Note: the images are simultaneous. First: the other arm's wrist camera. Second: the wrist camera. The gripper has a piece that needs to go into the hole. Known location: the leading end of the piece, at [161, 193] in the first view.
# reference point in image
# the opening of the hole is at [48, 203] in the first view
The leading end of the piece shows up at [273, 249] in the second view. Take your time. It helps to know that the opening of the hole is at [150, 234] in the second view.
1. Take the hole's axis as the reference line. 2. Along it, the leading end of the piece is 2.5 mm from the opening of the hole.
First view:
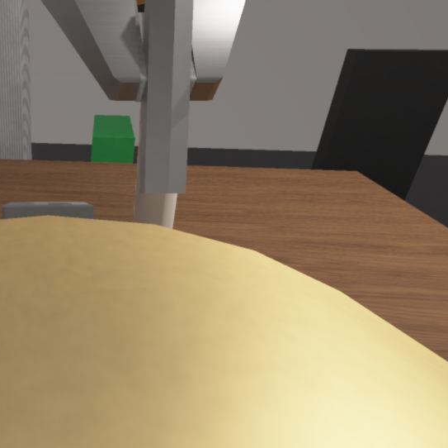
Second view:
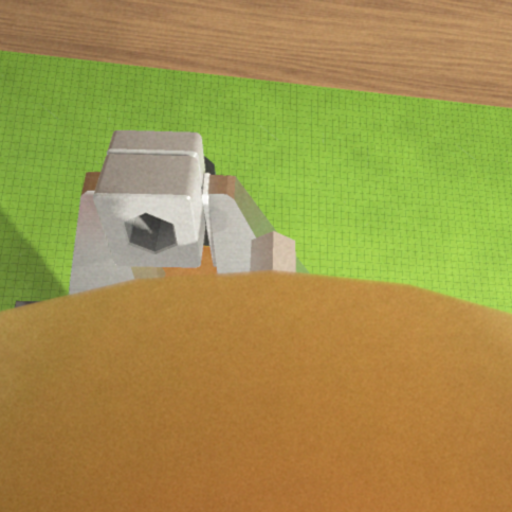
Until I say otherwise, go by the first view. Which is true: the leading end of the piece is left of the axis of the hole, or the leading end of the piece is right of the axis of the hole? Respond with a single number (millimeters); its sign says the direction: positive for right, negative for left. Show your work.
Tip at [161, 193], hole at [48, 203]
Gap along the axis ≈ 2.5 mm
Pushed straight in, it lands at [161, 203]
Its miss has a component of 113.5 px right
Scale that way ≈ 4.17 px/mm
Offset = 113.5 / 4.17 = 27.2 mm
Final answer: 27.2
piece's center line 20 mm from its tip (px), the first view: [164, 106]
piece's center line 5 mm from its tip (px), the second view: [272, 265]
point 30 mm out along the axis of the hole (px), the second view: [126, 347]
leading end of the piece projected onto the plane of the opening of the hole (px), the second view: [273, 241]
